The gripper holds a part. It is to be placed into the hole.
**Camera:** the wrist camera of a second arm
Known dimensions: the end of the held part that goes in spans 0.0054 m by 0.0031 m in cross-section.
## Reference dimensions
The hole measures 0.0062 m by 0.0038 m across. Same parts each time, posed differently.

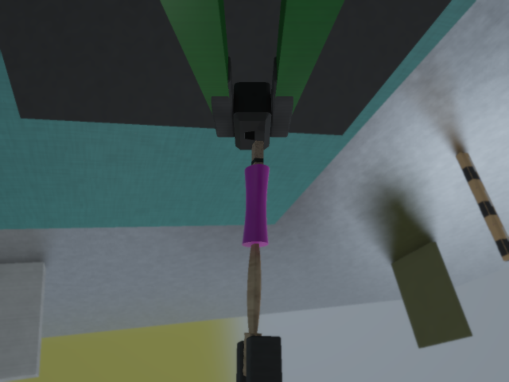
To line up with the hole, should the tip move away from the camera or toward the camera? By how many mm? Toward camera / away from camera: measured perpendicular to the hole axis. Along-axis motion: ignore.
away, 0.1 mm
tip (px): x=257, y=142
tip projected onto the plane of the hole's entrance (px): x=257, y=135
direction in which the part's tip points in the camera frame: [0.03, -0.96, 0.29]

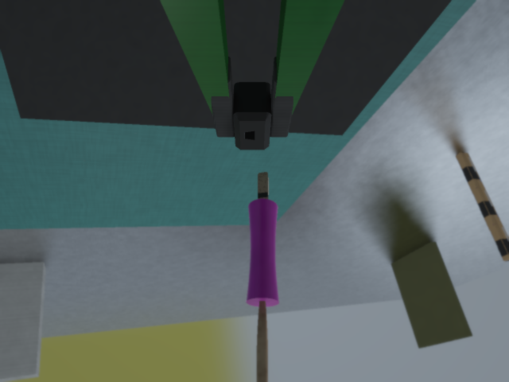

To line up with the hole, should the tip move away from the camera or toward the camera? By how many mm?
away, 19.4 mm
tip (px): x=263, y=175
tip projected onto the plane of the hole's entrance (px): x=262, y=103
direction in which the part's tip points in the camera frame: [0.02, -0.90, 0.43]

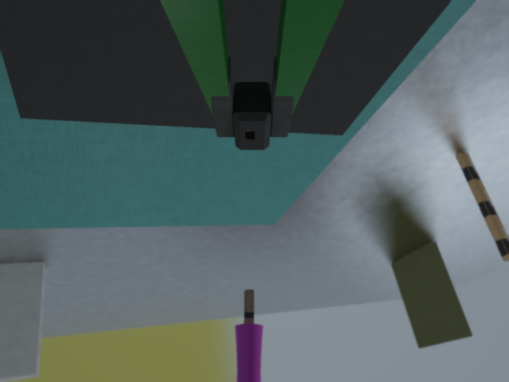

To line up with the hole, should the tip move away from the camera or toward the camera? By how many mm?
0.0 mm
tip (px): x=249, y=290
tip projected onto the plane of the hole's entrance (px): x=249, y=135
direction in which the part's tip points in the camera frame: [0.00, -0.90, 0.43]

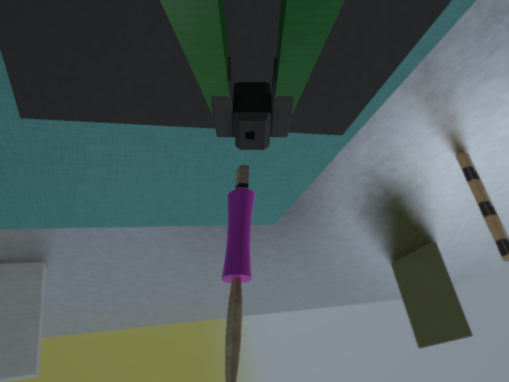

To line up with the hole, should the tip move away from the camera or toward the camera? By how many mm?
away, 8.1 mm
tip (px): x=242, y=167
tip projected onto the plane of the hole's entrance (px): x=243, y=123
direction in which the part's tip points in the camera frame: [0.04, -0.90, 0.42]

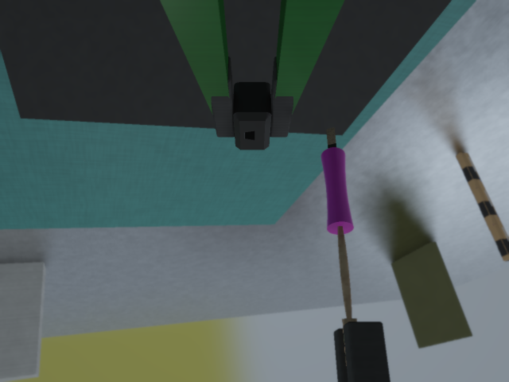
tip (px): x=330, y=131
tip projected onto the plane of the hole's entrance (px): x=330, y=130
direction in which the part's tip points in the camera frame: [0.00, -0.90, 0.43]

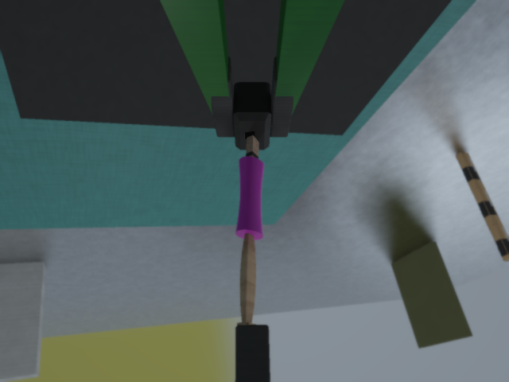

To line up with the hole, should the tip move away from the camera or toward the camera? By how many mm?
toward, 1.6 mm
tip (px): x=252, y=138
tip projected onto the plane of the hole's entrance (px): x=252, y=138
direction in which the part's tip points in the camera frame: [0.03, -0.92, 0.39]

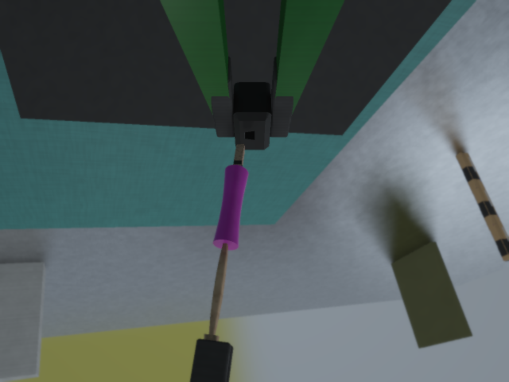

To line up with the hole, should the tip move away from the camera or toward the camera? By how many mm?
toward, 0.9 mm
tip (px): x=240, y=146
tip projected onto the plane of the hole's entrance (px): x=240, y=137
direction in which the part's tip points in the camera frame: [0.12, -0.91, 0.39]

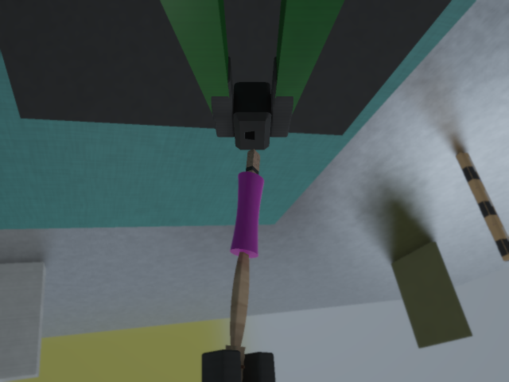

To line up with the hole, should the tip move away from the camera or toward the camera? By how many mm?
0.0 mm
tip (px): x=253, y=152
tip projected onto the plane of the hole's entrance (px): x=253, y=135
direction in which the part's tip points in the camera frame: [0.08, -0.92, 0.37]
